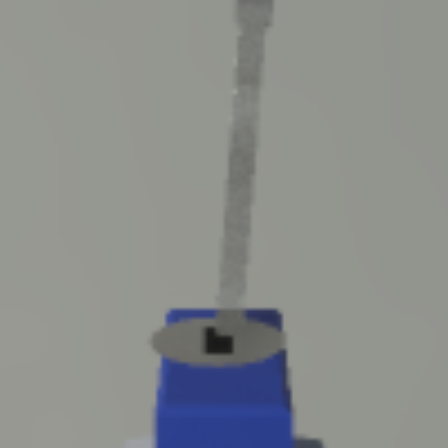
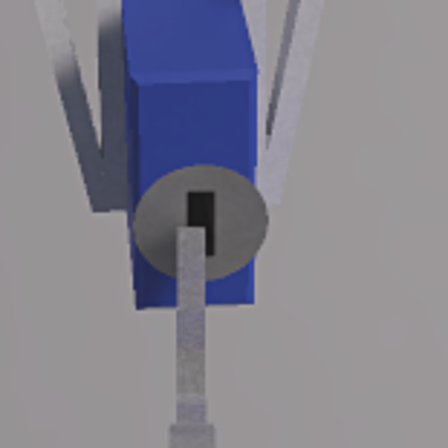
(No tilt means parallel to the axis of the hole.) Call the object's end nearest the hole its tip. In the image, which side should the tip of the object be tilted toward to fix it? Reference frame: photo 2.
Left

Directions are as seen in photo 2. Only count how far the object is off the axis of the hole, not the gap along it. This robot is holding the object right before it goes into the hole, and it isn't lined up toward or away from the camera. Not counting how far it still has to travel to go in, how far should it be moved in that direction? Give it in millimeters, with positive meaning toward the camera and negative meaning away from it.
+0.8 mm

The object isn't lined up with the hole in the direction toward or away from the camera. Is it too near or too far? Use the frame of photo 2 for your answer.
Too far

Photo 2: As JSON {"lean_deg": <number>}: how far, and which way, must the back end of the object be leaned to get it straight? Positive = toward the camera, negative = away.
{"lean_deg": 8}

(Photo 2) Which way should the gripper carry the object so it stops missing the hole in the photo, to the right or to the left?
It should carry it to the right.

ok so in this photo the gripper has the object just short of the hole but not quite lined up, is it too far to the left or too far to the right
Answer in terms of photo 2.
too far to the left
